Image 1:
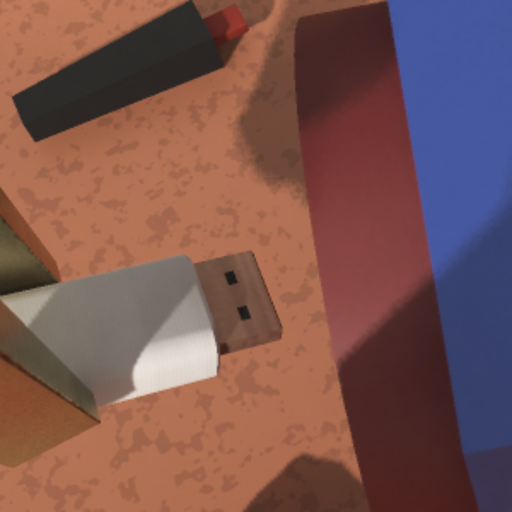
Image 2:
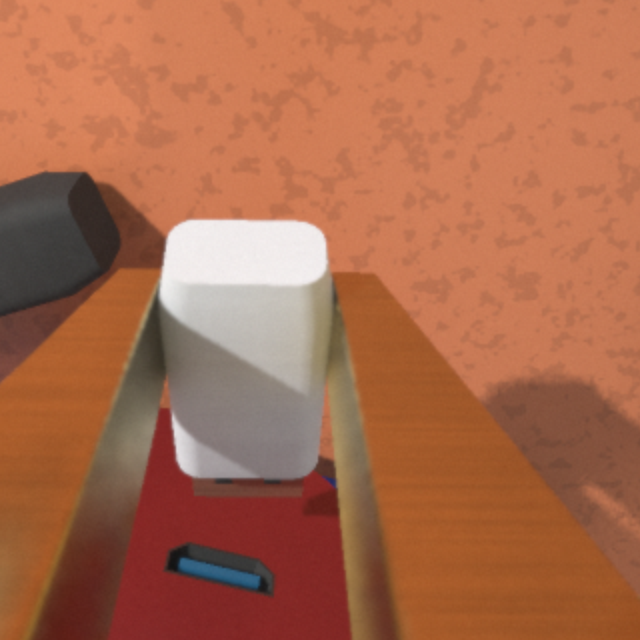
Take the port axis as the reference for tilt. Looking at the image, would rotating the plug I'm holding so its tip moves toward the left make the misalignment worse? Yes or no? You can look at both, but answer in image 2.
No
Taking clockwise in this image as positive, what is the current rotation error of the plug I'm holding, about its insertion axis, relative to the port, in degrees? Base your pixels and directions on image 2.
-6°
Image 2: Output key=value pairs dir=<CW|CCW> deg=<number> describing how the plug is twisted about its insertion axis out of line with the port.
dir=CCW deg=6
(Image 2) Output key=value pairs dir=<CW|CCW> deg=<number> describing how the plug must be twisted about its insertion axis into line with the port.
dir=CW deg=6
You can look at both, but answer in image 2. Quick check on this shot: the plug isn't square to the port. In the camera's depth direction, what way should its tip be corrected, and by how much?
Toward the camera, 19°
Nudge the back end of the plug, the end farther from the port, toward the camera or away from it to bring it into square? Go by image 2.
Away from it
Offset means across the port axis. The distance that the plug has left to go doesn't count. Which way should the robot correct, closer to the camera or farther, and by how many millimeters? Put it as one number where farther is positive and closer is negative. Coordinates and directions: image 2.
-3 mm
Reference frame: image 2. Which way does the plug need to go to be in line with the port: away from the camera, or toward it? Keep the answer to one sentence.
It needs to go toward the camera.
